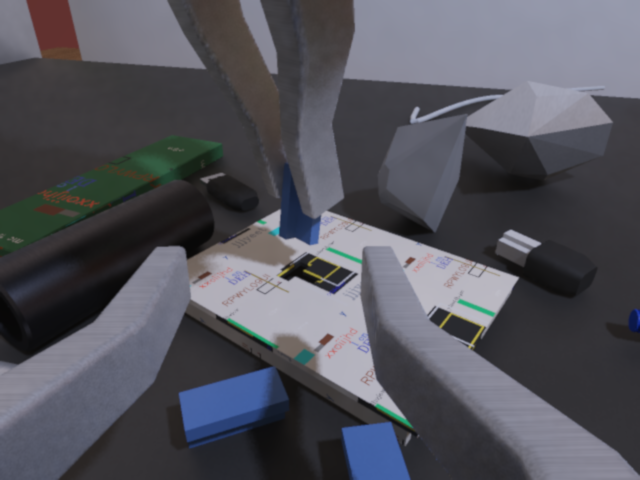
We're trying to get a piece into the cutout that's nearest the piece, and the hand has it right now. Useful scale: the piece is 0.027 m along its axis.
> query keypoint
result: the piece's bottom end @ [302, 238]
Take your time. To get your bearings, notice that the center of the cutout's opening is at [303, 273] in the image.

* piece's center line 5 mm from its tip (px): [304, 225]
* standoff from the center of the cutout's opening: 15.0 mm
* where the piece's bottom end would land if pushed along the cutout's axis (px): [303, 273]
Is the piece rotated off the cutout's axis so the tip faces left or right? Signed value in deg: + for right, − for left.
-6
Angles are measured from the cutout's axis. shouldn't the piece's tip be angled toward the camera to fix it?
no
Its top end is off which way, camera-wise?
Away from the camera.
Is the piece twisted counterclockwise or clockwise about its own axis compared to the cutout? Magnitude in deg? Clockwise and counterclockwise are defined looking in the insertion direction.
13° clockwise
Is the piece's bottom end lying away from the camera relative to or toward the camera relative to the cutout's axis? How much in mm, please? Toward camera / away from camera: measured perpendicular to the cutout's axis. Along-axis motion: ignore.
0.1 mm away
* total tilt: 12°
